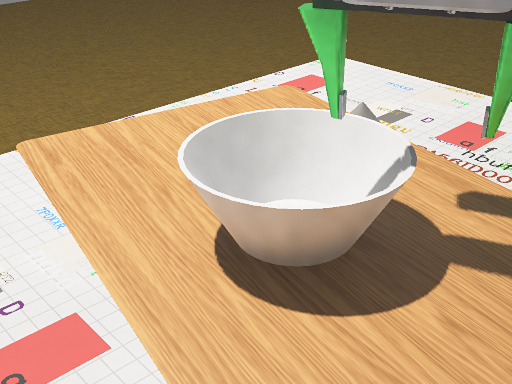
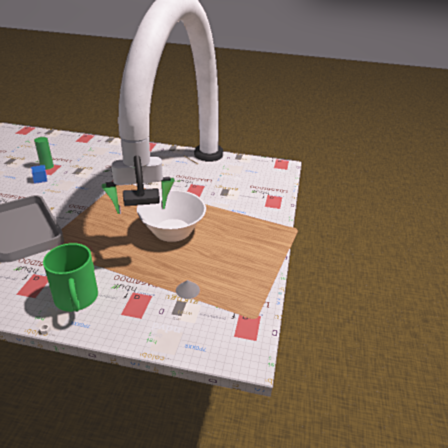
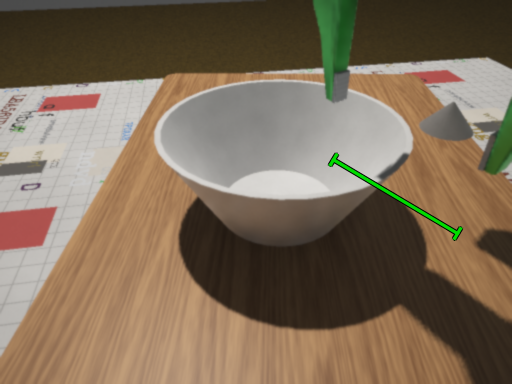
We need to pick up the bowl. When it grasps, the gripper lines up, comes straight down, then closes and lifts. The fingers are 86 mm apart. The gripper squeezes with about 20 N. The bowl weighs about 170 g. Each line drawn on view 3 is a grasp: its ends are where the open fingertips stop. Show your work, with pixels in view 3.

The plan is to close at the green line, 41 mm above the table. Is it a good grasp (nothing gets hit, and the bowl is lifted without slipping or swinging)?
Open fingertips: (333, 159) and (457, 233)
Way in: clear.
The fingers overlap it by 21 mm from their tips.
Width at the pads: 16 mm
Once gripped, the pads press on it about 20° from head-on.
Weight: about 170 g
Center of mass: (280, 172), 70 mm horizontally from the middle of where it's gripped
That's more twist than the pads can resist.
Answer: No
